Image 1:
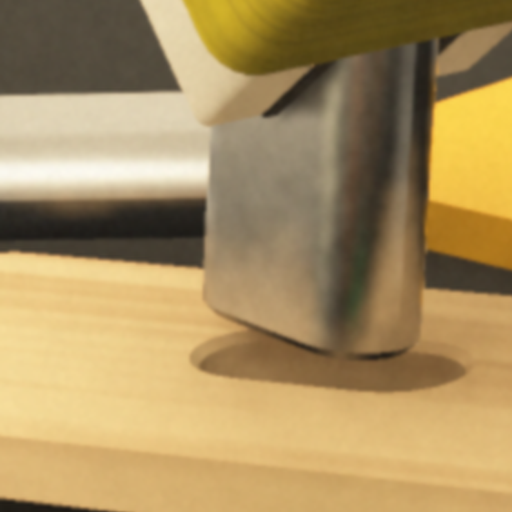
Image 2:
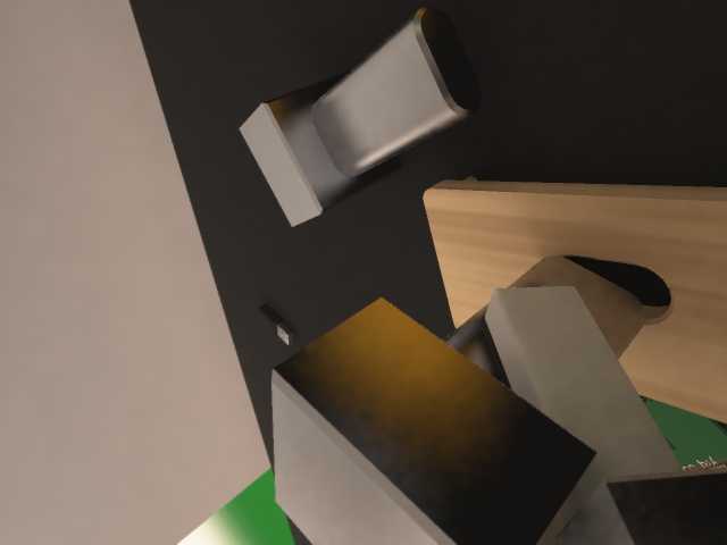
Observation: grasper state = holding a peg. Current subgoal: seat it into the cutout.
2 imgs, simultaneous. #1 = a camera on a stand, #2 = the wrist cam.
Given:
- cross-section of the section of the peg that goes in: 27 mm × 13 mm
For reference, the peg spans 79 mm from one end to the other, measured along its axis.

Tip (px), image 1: (309, 328)
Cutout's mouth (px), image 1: (330, 359)
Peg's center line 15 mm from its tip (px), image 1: (317, 185)
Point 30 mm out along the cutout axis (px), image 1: (314, 72)
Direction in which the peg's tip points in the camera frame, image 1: [-0.03, 0.96, 0.29]
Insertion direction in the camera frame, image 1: [0.08, 0.94, 0.32]
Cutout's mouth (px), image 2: (603, 288)
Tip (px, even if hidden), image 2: (588, 293)
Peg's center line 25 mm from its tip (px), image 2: (536, 345)
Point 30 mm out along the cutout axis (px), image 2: (533, 359)
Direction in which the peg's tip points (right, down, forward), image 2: [0.70, -0.41, 0.59]
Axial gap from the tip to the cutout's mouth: 3.1 mm
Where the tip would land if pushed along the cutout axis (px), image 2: (594, 286)
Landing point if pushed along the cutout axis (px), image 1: (311, 357)
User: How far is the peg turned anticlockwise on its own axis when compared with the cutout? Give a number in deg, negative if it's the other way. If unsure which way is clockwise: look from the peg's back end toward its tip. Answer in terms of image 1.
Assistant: -25
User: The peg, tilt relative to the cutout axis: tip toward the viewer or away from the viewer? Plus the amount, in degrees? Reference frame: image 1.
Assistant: Toward, 2°
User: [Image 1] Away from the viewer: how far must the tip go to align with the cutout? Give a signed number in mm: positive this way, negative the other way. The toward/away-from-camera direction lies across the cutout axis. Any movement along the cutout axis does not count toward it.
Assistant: -0.9
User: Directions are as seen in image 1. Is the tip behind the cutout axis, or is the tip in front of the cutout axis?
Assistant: Behind
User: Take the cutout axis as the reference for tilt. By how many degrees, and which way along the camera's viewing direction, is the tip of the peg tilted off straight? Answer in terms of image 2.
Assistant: 7° away from the camera
